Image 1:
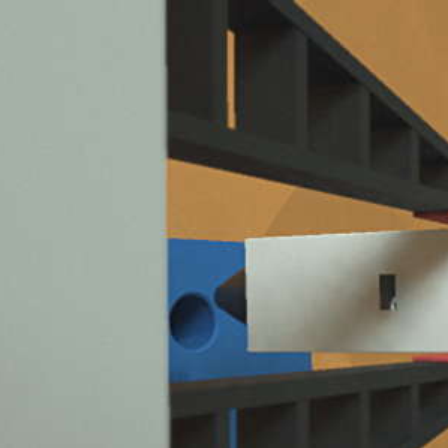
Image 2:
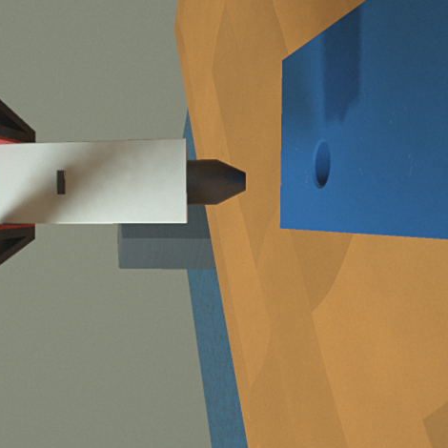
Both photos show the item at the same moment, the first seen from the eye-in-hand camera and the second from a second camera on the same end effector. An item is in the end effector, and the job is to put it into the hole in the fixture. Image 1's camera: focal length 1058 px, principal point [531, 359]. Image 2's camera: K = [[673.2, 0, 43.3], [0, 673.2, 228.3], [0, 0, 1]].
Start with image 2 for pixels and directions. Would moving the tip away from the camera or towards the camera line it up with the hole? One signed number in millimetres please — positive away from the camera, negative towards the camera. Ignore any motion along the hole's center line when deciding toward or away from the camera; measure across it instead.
9.7
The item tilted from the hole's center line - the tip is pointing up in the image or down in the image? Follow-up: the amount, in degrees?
1° up
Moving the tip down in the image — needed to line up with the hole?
No
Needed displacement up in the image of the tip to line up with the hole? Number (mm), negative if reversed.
4.1
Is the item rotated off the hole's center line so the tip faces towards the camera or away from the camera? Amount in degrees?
11° towards
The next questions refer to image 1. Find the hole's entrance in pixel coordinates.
[194, 322]
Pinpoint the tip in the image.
[221, 297]
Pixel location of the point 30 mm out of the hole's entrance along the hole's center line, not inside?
[302, 323]
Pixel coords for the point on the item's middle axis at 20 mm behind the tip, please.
[317, 294]
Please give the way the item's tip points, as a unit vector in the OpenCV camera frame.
[-0.91, -0.01, 0.41]
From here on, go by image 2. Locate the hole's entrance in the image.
[320, 163]
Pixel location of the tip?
[245, 181]
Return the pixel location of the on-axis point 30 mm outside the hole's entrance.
[193, 163]
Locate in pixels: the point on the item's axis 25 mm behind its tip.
[133, 183]
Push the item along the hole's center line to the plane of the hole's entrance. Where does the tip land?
[336, 181]
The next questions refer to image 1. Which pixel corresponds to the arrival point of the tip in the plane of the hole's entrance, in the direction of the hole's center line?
[151, 297]
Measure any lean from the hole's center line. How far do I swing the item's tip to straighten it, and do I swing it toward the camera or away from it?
11°, away from the camera
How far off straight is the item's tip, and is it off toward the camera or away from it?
11°, toward the camera
